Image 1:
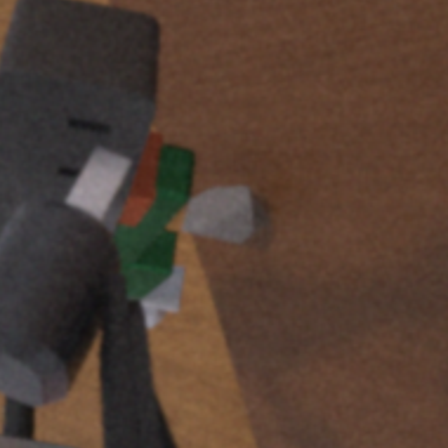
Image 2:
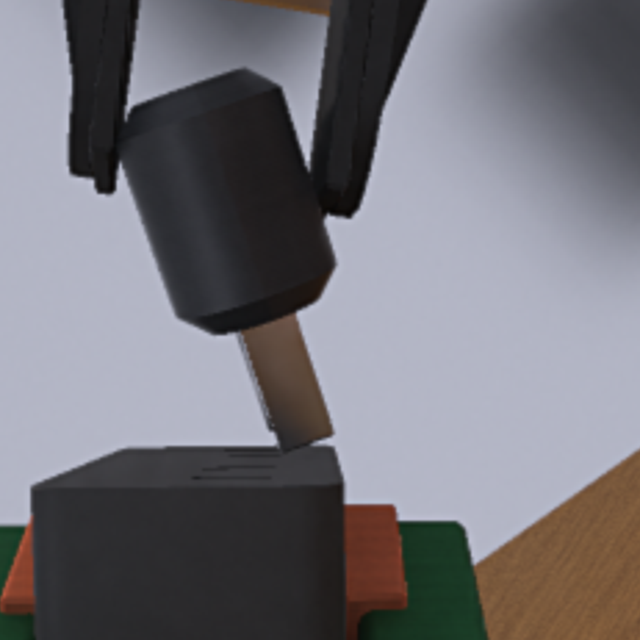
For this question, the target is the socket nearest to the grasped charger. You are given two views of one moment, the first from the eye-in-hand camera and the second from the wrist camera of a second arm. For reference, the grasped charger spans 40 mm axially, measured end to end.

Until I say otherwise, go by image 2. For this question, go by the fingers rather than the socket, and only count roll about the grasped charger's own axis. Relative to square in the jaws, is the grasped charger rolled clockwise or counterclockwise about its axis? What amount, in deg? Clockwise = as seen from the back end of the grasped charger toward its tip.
Counterclockwise, 3°
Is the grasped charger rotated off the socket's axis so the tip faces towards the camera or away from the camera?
Away
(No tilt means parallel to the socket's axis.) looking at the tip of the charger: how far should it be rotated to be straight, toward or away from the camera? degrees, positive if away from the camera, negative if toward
-10°
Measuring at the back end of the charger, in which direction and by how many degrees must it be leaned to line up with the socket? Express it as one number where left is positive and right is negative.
-18°
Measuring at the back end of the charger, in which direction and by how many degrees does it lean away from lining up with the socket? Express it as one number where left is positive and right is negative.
+18°
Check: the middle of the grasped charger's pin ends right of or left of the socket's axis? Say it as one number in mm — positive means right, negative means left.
6
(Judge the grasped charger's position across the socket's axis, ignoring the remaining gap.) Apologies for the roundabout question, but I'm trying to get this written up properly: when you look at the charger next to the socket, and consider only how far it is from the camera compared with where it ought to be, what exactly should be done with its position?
Move it farther from the camera
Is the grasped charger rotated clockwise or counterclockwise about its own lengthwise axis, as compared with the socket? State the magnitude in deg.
Counterclockwise, 7°
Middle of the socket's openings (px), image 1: (83, 151)
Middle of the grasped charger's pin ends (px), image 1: (113, 174)
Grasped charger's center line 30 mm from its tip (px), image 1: (34, 321)
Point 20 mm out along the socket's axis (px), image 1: (69, 245)
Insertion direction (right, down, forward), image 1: [0.15, -0.81, 0.56]
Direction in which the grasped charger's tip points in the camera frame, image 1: [0.46, -0.81, 0.38]
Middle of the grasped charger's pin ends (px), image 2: (300, 433)
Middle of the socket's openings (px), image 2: (251, 452)
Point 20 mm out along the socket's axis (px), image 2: (248, 278)
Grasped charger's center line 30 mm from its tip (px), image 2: (215, 179)
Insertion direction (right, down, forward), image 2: [0.01, 0.99, 0.12]
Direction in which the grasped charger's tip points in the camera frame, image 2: [0.32, 0.91, 0.28]
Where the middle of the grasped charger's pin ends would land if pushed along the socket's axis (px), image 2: (301, 452)
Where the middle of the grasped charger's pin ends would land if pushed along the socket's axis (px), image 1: (114, 165)
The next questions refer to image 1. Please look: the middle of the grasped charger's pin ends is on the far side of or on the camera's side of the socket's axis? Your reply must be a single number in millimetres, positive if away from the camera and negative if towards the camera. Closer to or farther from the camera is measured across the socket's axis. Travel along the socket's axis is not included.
3
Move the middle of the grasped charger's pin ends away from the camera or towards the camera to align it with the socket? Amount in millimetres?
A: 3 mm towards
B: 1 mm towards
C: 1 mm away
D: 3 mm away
A
